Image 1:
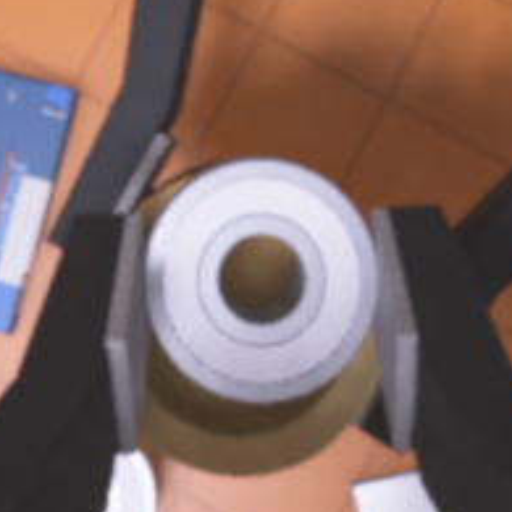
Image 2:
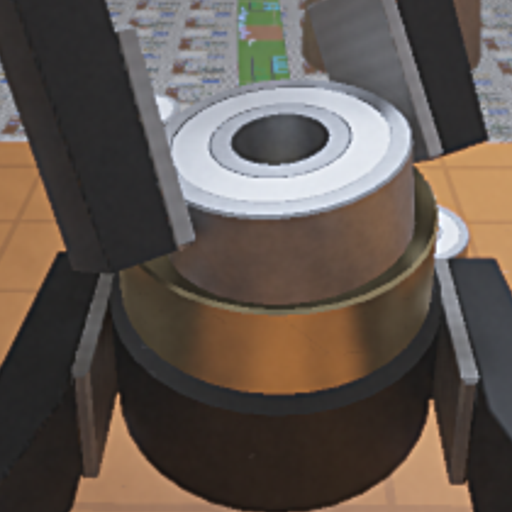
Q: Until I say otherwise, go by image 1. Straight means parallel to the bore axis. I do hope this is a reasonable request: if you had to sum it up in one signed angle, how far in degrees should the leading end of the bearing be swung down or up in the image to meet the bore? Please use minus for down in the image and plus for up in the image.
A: -4°
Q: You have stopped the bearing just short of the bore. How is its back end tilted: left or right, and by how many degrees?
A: Right, 4°
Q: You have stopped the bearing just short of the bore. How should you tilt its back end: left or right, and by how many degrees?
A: Left, 4°
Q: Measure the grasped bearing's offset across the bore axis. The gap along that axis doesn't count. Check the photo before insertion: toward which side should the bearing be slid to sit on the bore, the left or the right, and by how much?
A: The left, 2.4 mm
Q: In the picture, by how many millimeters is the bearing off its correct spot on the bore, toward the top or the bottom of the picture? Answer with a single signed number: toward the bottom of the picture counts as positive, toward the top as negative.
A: -6.8 mm
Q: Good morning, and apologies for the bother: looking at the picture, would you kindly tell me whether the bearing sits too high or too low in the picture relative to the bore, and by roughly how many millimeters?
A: Too high, by 6.8 mm
